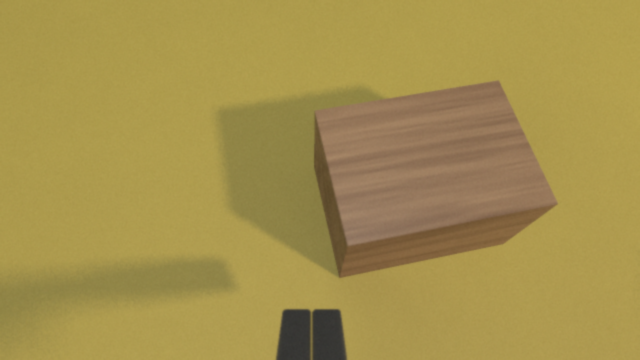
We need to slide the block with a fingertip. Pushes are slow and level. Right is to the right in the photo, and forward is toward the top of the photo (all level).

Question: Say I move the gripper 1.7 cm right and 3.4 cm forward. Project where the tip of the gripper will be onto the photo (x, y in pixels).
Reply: (375, 190)

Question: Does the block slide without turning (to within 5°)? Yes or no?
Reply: No

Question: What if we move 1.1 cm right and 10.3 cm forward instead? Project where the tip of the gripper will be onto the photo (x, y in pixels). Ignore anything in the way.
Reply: (346, 4)

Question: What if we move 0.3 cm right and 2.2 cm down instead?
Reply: (323, 334)
